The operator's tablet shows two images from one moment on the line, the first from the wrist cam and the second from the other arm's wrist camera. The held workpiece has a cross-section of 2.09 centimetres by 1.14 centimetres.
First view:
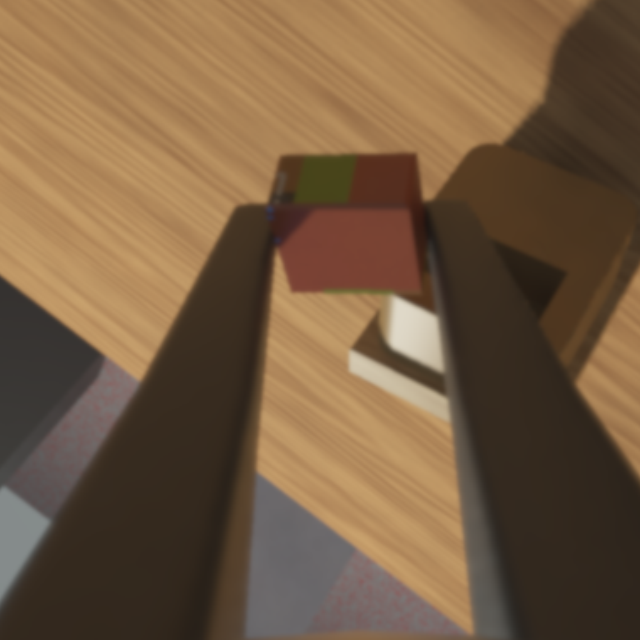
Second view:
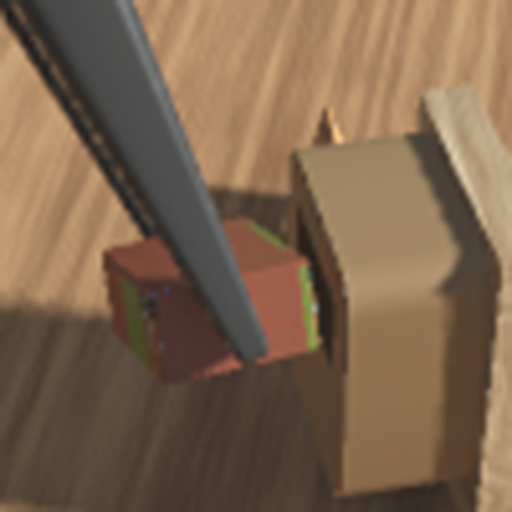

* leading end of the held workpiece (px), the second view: (284, 279)
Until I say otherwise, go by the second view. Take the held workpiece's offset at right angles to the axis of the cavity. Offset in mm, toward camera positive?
23 mm
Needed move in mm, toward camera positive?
-23 mm
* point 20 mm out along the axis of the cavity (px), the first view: (509, 191)
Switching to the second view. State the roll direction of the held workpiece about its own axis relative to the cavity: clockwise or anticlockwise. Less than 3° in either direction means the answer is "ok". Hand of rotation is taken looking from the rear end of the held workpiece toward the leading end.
anticlockwise
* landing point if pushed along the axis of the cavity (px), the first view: (360, 297)
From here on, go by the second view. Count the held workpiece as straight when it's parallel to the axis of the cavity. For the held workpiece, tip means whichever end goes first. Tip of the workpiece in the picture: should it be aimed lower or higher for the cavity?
lower
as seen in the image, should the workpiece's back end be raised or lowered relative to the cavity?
it should be raised.
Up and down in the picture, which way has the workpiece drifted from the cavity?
Up
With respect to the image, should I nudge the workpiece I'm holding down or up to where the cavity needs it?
down
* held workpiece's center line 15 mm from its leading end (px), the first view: (346, 203)
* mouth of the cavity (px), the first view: (493, 270)
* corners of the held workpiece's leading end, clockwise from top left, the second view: (252, 221), (309, 261), (319, 341), (261, 296)
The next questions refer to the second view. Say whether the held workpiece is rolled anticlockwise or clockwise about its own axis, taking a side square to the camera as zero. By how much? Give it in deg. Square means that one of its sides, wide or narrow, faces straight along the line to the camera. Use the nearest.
20° clockwise
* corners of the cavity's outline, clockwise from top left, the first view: (453, 221), (568, 272), (537, 324), (419, 269)
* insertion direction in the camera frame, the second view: [0.99, -0.14, 0.09]
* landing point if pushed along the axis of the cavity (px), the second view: (347, 270)
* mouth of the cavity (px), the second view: (314, 285)
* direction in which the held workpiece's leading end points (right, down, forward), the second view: [0.95, -0.22, 0.23]
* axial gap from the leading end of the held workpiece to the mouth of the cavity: 8 mm
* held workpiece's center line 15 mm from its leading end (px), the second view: (170, 306)
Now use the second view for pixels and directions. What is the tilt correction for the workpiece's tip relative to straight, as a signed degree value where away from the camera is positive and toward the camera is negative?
-8°
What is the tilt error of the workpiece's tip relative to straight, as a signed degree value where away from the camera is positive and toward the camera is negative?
+8°
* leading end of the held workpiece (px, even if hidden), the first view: (361, 268)
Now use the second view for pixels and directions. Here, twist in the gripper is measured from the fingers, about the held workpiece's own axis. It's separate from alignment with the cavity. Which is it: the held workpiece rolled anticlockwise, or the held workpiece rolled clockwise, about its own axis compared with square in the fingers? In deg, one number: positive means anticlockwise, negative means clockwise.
-9
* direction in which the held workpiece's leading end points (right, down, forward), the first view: [0.16, 0.62, 0.77]
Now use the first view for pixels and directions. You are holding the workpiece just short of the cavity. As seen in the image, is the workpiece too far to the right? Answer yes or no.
No
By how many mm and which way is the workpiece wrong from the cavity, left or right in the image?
22 mm left
